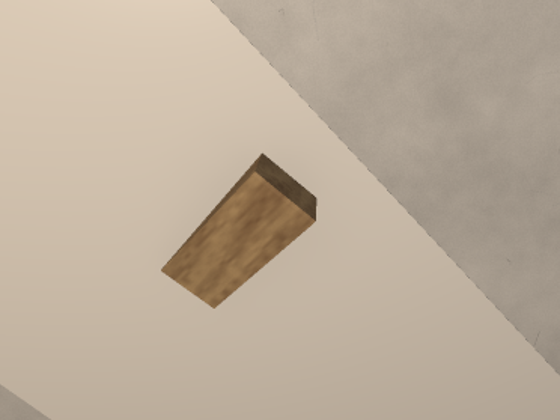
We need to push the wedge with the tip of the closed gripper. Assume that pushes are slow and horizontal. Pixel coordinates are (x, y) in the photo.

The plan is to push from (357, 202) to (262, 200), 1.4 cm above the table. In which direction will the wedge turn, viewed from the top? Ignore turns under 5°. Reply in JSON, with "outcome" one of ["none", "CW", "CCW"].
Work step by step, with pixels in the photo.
In the photo, it goes mostly left.
The center of mass is at (248, 226).
The push's line passes above the center of mass.
Pushing left, above the center of mass, turns it counterclockwise.
Answer: {"outcome": "CCW"}
